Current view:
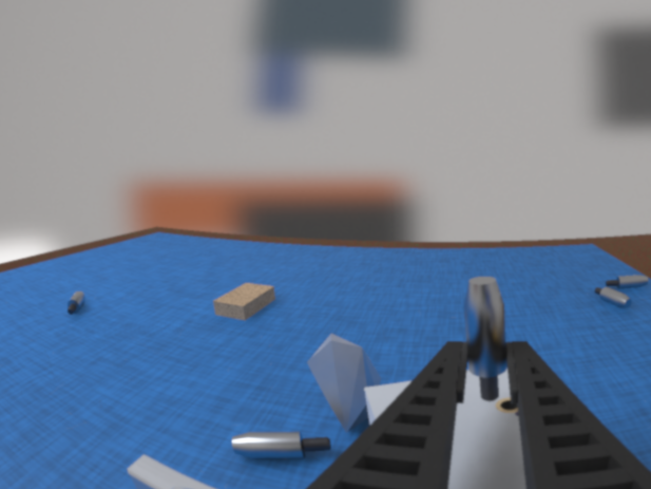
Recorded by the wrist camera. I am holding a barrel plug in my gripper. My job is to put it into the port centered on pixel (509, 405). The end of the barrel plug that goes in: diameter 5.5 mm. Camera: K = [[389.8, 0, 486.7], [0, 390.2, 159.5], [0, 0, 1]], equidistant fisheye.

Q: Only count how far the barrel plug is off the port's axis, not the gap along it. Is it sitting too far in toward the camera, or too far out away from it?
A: Too far in toward the camera
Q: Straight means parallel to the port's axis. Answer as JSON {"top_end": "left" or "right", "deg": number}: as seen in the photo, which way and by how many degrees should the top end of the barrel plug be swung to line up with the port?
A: {"top_end": "right", "deg": 3}
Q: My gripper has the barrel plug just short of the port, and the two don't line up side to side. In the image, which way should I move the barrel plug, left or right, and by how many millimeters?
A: Right, 6 mm
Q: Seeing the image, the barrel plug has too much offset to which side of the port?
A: The left
